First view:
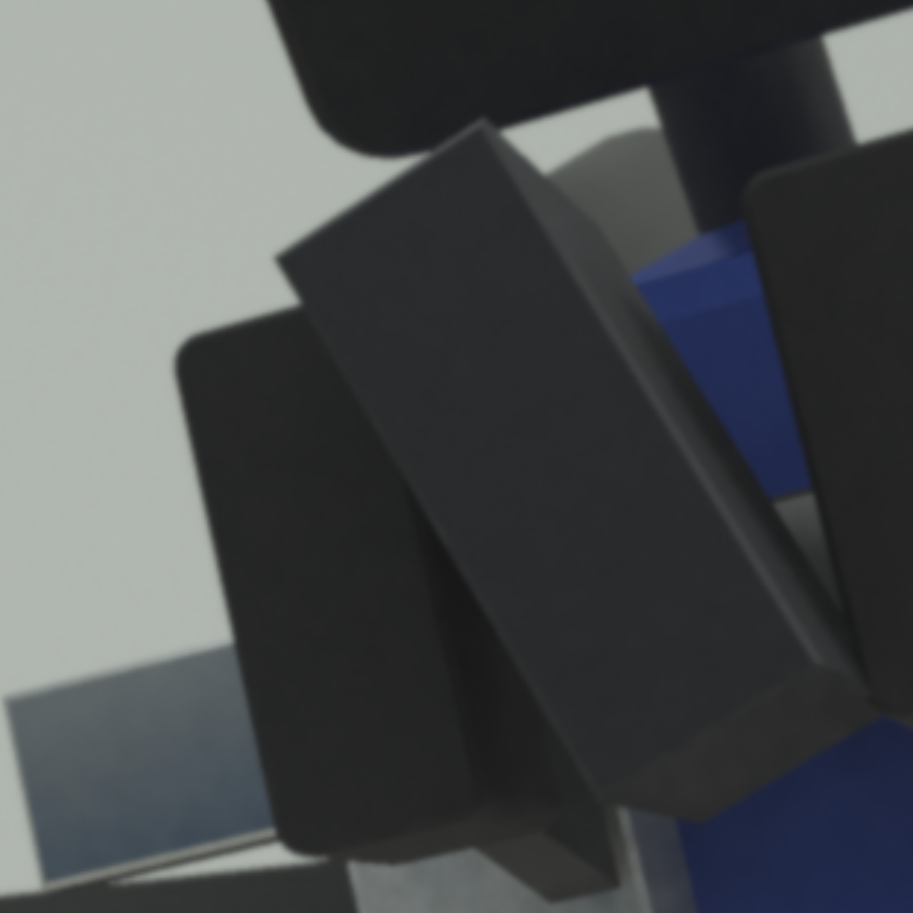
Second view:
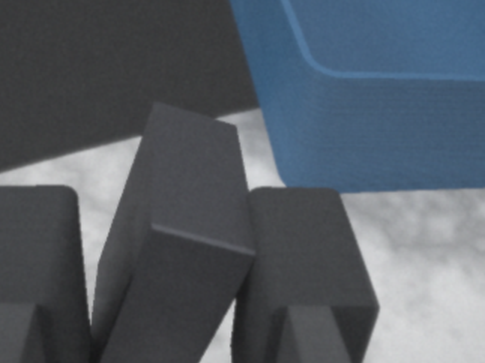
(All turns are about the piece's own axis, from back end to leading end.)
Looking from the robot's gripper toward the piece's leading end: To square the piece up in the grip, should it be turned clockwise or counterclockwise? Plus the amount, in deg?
counterclockwise, 18°
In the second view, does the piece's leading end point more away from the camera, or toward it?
away
